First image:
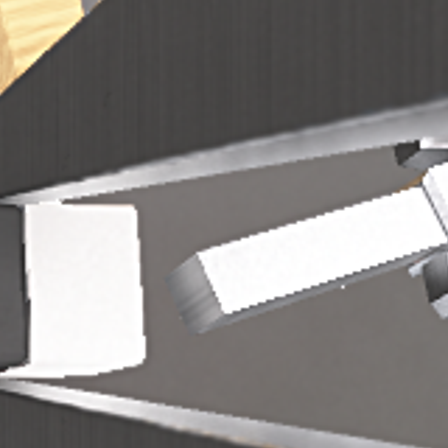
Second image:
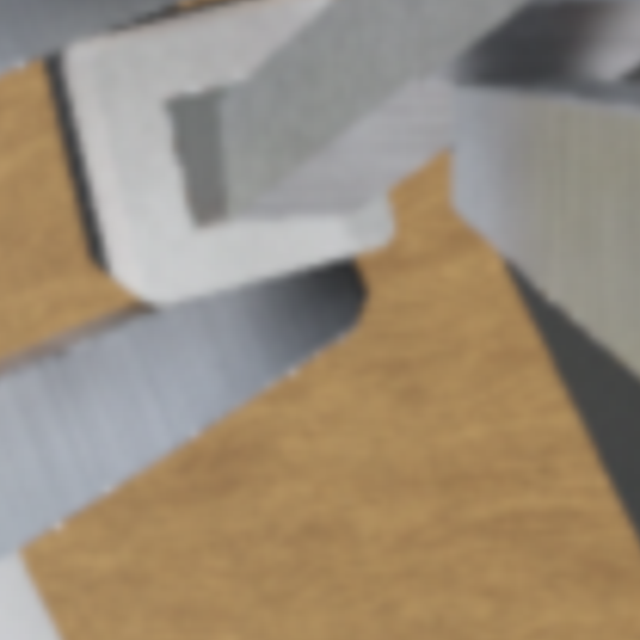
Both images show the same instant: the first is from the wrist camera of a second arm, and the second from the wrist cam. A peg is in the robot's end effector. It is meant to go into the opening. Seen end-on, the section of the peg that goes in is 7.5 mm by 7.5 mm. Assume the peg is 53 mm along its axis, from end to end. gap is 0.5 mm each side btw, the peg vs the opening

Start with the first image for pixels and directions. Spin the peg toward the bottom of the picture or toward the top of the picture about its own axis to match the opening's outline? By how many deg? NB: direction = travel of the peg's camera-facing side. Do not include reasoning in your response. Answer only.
12.5° down

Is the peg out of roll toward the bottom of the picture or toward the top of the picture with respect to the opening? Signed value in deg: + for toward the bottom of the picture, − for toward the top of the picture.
-12.5

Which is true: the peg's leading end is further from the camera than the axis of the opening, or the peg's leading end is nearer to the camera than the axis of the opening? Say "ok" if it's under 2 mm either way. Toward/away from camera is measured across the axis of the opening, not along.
ok

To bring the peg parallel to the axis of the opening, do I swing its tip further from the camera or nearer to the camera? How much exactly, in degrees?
12.4° further

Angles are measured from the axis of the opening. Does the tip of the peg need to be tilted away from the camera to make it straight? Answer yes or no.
yes

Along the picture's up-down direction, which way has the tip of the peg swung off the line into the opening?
Downward
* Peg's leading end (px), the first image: [193, 295]
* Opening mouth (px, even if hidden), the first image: [108, 293]
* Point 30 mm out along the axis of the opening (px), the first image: [346, 294]
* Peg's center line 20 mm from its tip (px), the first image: [321, 255]
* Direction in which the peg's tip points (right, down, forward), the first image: [-0.84, 0.24, -0.49]
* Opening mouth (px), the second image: [244, 148]
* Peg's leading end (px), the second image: [283, 159]
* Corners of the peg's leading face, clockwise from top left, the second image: [218, 101], [335, 99], [347, 218], [229, 221]
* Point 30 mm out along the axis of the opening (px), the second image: [352, 182]
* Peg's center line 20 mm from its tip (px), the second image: [392, 72]
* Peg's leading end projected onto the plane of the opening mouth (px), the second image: [248, 148]
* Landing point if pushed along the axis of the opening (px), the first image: [108, 295]

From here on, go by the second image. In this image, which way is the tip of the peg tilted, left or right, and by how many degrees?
Left, 6.1 degrees

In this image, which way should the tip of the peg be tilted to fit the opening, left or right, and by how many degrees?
Right, 6.1 degrees

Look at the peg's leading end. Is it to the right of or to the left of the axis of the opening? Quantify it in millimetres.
0.3 mm right
